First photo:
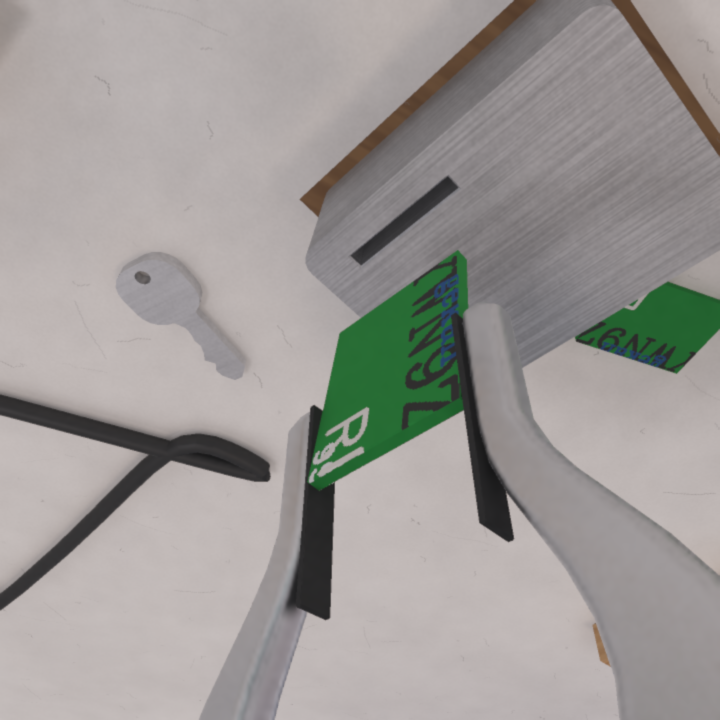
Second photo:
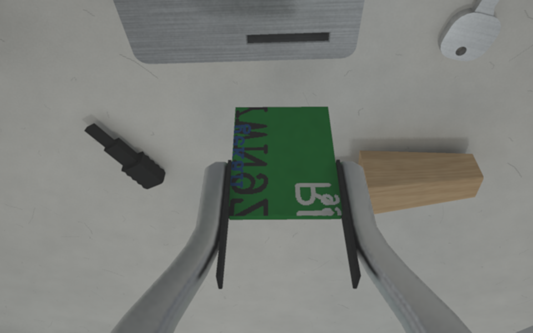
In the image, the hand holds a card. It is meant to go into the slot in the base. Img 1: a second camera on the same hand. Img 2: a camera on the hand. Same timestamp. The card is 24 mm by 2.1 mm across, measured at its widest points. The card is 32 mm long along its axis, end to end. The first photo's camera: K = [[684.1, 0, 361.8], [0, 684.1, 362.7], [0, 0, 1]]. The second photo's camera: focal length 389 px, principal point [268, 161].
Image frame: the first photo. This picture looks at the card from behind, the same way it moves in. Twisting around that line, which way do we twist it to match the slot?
Counterclockwise.
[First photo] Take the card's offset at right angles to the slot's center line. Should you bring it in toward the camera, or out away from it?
Out away from it
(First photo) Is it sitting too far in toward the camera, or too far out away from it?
Too far in toward the camera
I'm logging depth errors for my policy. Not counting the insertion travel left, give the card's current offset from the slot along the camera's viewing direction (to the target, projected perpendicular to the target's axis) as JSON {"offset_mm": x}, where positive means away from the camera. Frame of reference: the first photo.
{"offset_mm": -2.6}
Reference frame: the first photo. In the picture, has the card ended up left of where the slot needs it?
No
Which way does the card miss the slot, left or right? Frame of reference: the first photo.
right
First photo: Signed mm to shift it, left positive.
1.0 mm
